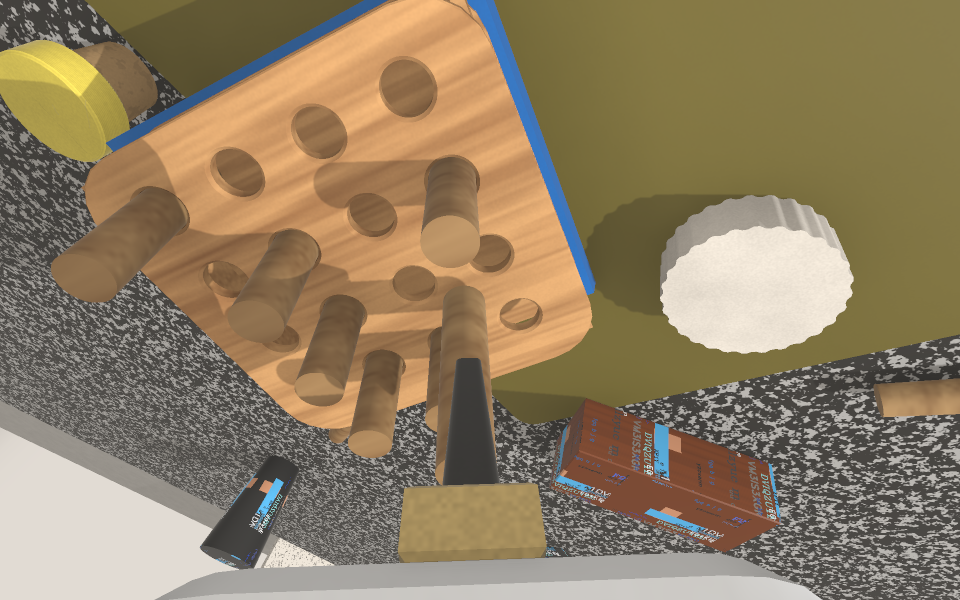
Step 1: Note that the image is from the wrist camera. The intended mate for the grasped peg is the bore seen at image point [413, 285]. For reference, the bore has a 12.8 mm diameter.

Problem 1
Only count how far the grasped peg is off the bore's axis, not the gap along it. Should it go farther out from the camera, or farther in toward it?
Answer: Farther in toward the camera, 1 mm.
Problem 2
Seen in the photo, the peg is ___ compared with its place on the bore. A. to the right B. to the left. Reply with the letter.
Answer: A
